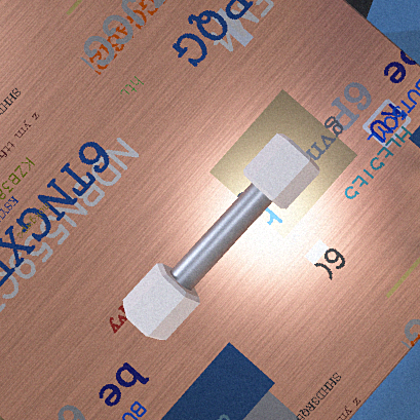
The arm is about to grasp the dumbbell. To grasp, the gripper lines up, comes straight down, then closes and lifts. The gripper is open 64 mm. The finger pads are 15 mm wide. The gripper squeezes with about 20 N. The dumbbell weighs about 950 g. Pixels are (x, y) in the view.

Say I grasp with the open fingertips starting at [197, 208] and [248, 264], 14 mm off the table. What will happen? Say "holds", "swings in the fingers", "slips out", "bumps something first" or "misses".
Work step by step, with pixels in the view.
Way in: clear.
The fingers overlap it by 19 mm from their tips.
Width at the pads: 24 mm
Once gripped, the pads press on it about 5° from head-on.
Weight: about 950 g
Center of mass: [221, 236], 1 mm horizontally from the middle of where it's gripped
The pads can hold that.
Answer: holds
